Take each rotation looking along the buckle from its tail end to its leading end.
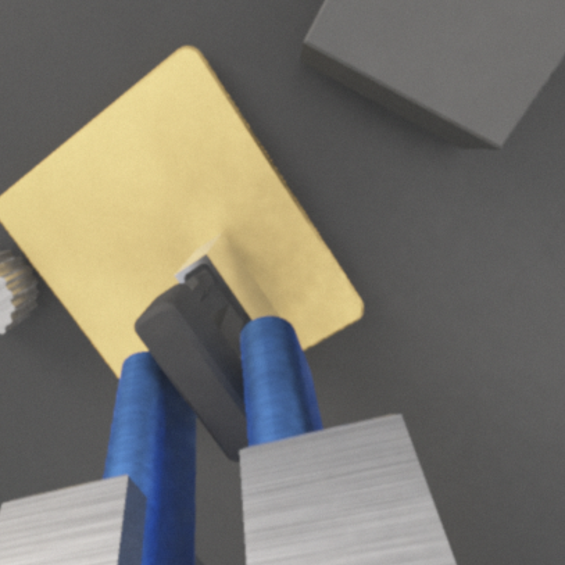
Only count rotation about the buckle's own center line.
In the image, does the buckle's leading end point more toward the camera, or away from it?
away

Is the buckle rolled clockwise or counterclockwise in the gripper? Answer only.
counterclockwise
